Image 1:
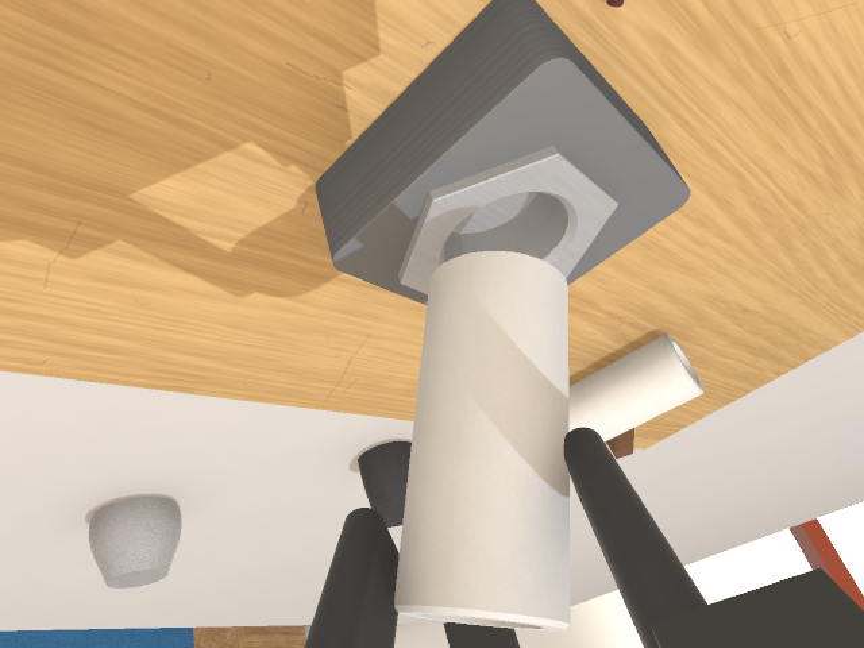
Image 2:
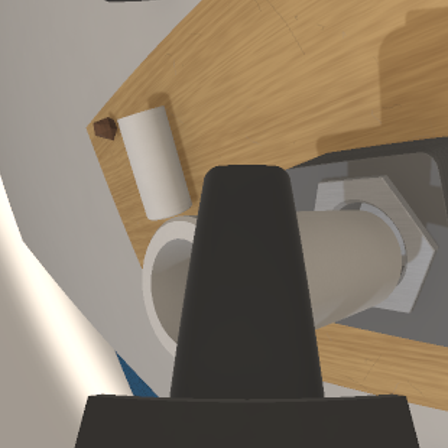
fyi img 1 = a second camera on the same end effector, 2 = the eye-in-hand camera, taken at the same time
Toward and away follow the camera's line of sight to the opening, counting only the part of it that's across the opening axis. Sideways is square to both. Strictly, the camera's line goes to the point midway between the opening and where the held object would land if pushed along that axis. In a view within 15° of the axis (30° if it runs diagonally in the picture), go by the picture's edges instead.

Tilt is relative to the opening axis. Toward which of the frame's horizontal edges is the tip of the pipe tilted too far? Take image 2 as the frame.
Toward the bottom edge
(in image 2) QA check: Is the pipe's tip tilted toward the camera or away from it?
The tip is tilted 18° away from the camera.
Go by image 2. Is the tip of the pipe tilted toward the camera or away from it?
away
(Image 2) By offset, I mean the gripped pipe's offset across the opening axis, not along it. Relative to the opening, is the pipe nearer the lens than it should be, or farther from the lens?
Nearer
